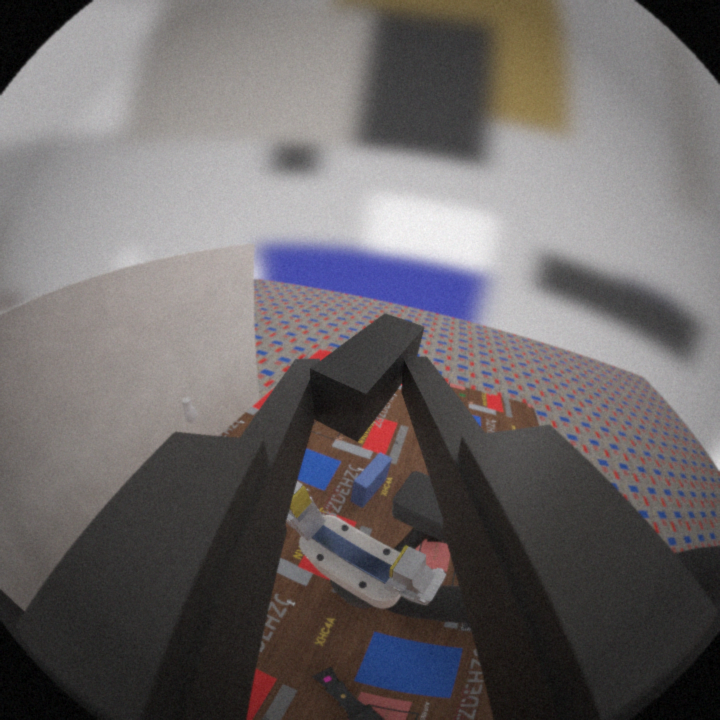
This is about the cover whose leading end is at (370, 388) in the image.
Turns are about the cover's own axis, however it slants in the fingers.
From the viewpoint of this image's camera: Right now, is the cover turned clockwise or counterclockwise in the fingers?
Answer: clockwise
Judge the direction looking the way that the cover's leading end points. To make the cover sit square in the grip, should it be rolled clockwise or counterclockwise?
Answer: counterclockwise
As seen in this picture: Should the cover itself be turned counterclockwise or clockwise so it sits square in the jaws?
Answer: counterclockwise
